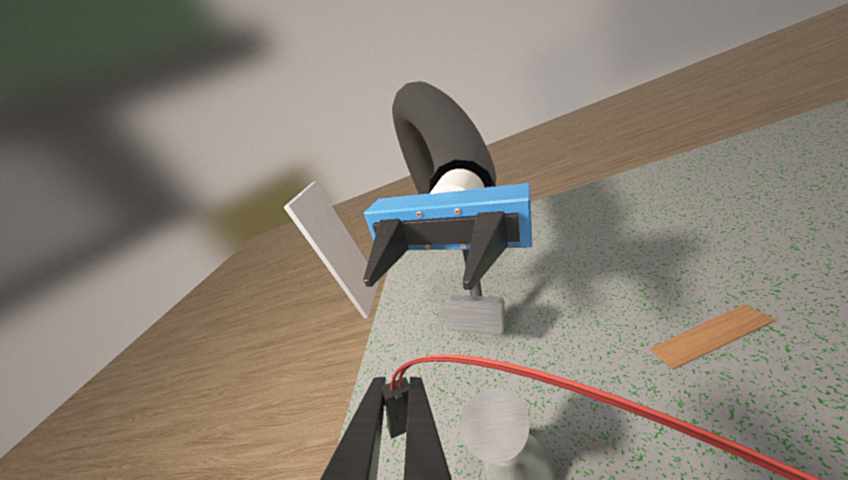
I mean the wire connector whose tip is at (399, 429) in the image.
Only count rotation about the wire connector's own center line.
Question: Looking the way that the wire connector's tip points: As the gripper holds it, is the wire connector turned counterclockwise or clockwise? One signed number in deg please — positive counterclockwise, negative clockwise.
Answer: +24
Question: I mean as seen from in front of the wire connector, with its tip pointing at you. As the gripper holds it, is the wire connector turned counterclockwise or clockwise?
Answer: clockwise
